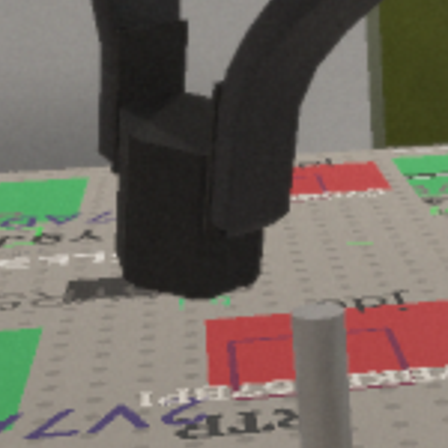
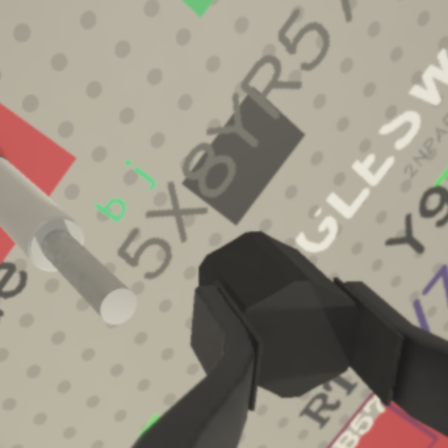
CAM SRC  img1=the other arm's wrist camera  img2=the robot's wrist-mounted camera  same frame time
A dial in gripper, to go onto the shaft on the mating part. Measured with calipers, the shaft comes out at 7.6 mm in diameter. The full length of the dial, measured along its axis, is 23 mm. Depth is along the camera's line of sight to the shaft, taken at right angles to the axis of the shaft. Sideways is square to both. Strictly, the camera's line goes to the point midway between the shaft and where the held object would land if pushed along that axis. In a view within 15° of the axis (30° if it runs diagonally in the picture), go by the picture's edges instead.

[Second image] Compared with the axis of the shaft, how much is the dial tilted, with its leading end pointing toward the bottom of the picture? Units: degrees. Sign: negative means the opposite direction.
-9

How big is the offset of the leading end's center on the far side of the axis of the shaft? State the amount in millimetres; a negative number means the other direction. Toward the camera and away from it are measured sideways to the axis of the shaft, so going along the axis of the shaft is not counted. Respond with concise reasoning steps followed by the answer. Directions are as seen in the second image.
The second image: leading end at (249, 283), shaft at (118, 306)
The first image: leading end at (187, 264), shaft at (317, 311)
Let g be the gap along the axis, d the offset away from the second image's camera, and s the offset downward in the second image
s ≈ -19.2 mm
In the second image it looks 14.3 mm out along the axis: 0.62 g + 0.78 d + 0.09 s = 14.3
In the first image it looks 8.2 mm out along the axis: 0.96 g + 0.29 d = 8.2
Solving: g = 3.1 mm, d = 18.1 mm
Answer: 18.1

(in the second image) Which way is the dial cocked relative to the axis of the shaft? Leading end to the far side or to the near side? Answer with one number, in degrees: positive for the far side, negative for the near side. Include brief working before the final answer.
If it were straight, the dial would be seen about 44° from end-on
It's seen about 32° from end-on
Its rear end leans 44 - 32 = 12° to the near side, so its leading end points to the far side
Answer: 12

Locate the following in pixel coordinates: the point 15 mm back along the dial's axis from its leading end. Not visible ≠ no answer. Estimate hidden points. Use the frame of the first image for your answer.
(193, 174)

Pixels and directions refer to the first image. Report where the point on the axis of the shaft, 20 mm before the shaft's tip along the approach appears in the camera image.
(308, 171)

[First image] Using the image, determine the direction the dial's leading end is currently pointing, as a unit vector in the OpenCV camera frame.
[-0.16, 0.85, 0.51]

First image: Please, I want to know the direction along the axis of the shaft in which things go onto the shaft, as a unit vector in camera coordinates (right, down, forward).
[0.03, 0.94, 0.33]

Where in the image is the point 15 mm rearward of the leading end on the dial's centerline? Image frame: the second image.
(278, 318)

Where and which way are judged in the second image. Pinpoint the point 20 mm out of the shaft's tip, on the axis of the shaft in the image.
(172, 360)

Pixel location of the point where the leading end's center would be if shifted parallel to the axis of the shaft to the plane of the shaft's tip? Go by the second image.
(239, 277)

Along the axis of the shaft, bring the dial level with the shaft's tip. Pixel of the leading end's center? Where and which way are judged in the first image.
(189, 283)

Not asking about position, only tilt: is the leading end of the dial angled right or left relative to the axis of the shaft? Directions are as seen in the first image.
left

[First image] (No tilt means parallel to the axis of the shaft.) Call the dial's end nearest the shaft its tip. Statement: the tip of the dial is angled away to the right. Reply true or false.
false
